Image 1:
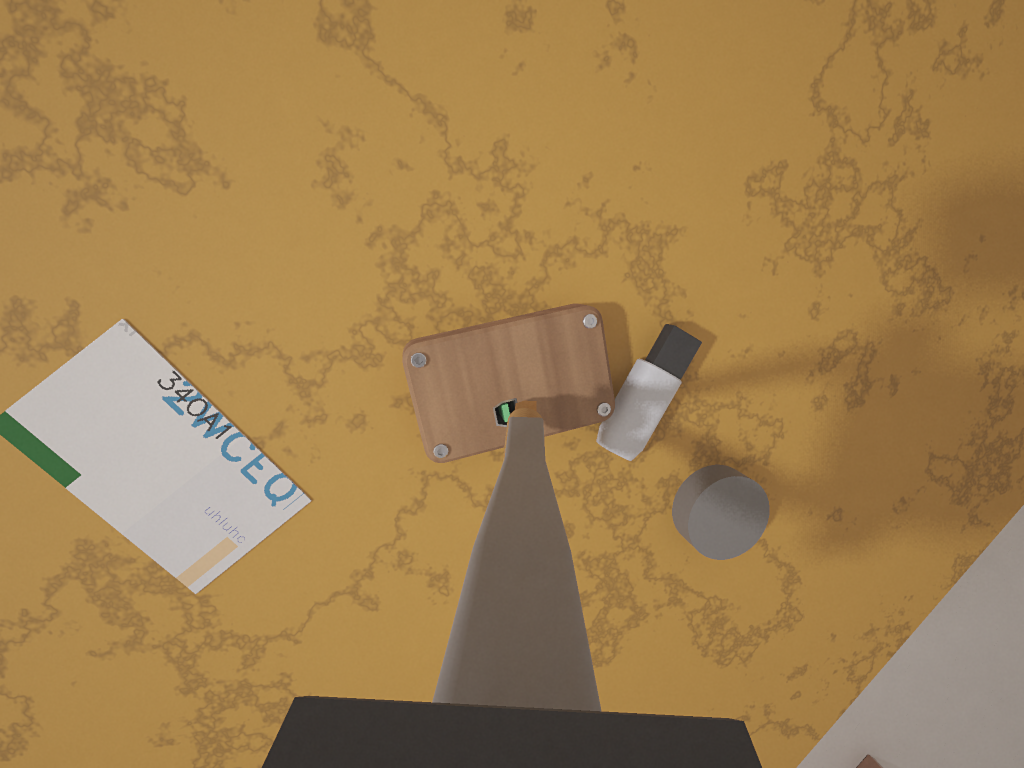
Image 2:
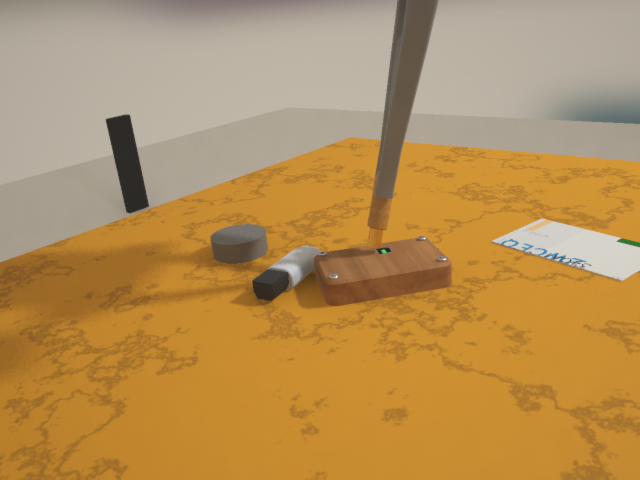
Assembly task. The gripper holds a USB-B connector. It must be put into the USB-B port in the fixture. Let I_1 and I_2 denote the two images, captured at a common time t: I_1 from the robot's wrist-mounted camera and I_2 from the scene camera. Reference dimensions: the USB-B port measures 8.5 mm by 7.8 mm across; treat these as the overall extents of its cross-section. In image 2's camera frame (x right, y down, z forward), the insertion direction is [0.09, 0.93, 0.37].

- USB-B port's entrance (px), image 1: [506, 413]
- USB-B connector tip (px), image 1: [525, 410]
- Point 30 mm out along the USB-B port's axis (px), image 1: [525, 439]
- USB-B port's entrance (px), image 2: [384, 250]
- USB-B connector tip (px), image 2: [373, 247]
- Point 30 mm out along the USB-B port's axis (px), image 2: [381, 202]
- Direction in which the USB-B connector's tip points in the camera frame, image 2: [-0.15, 0.96, 0.23]
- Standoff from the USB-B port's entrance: 3.4 mm
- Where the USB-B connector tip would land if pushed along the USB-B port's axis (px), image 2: [373, 252]
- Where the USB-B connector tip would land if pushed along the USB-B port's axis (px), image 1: [523, 408]
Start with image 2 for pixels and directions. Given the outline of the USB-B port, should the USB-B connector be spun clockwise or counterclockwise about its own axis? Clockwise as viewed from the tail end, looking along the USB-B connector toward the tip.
Counterclockwise
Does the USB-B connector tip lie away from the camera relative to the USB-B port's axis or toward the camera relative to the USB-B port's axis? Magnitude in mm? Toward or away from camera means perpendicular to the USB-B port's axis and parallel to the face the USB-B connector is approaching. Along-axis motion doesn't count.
Toward, 2.0 mm
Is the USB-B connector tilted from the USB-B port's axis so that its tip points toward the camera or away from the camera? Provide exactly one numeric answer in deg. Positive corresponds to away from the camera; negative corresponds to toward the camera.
-9
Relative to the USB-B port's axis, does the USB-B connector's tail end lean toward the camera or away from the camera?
Away
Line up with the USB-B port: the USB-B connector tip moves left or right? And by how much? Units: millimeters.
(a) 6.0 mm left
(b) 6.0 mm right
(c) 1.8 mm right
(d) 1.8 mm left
b
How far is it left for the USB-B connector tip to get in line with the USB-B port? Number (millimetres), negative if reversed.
-6.0
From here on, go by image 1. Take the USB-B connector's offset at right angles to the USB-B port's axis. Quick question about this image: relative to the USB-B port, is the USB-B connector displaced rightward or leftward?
It's displaced rightward.
